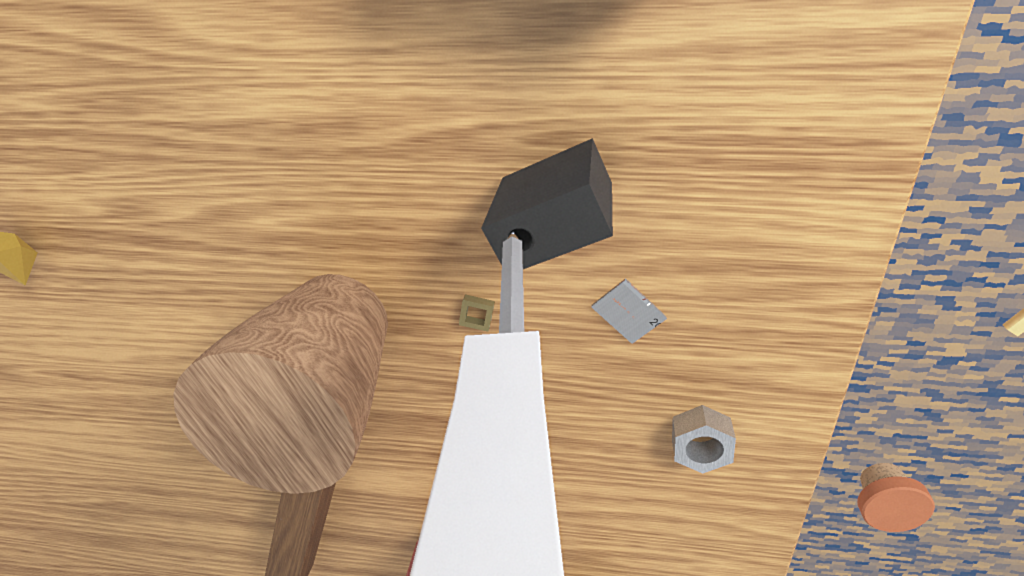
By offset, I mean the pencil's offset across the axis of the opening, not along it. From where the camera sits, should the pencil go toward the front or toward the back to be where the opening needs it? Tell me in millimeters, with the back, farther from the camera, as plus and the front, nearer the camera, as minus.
+7.0 mm
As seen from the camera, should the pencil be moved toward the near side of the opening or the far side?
far
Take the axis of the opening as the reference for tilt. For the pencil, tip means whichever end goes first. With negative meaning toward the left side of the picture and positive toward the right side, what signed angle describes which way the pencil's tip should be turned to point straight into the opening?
+6°
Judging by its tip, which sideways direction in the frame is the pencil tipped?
Left
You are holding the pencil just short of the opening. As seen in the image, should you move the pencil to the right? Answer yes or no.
Yes
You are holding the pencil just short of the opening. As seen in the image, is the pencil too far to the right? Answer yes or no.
No
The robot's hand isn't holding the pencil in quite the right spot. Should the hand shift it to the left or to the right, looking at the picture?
It should shift it to the right.
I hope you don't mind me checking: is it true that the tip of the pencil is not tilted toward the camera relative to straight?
Yes
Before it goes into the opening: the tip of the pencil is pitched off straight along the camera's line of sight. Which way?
Away from the lens
